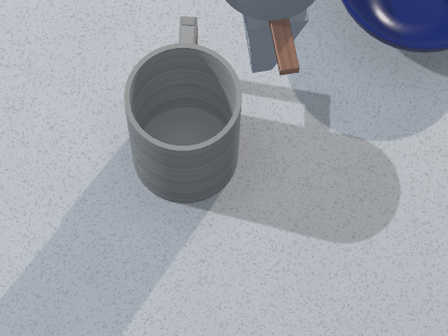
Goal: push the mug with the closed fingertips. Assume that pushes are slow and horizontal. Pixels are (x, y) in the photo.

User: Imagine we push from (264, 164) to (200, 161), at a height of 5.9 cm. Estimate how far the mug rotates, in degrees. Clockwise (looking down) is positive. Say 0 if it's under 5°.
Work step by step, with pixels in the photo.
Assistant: In the photo, it goes mostly left.
The center of mass is at (184, 121). Projected to the push's height, it's at (184, 114).
The push's line passes below the center of mass.
Pushing left, below the center of mass, turns it clockwise.
Answer: 28
